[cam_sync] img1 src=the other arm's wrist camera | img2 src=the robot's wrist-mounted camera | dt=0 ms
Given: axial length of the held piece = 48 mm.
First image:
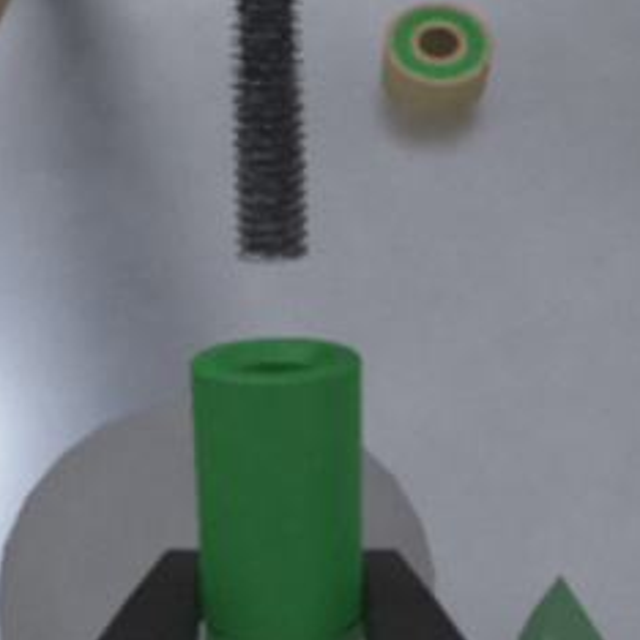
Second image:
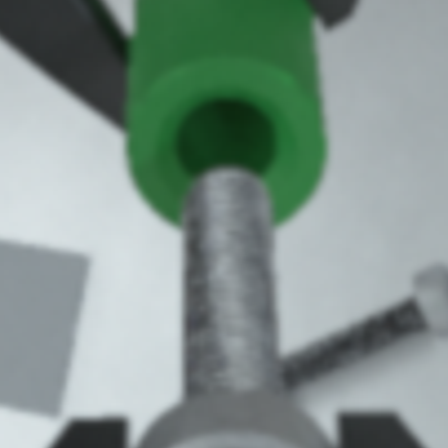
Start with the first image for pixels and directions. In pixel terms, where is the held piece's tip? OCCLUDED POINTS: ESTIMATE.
(272, 256)
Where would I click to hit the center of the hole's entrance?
(275, 356)
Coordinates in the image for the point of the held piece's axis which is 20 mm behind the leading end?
(266, 52)
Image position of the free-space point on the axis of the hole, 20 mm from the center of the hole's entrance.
(269, 164)
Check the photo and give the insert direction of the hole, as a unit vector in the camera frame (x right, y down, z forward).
[0.02, 0.91, 0.42]
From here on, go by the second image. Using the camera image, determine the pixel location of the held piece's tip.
(227, 207)
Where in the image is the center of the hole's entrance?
(226, 153)
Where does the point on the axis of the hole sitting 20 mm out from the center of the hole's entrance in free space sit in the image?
(229, 259)
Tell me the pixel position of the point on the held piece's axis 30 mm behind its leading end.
(232, 391)
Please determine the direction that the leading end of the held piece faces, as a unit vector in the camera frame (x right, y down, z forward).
[-0.02, -0.56, 0.83]
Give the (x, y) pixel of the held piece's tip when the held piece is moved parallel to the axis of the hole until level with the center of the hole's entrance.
(226, 153)
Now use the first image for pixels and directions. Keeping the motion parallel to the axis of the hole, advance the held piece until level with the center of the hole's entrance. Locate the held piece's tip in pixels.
(275, 356)
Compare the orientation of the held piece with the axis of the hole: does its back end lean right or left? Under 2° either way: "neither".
neither
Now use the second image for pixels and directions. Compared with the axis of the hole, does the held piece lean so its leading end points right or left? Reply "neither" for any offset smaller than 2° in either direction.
neither
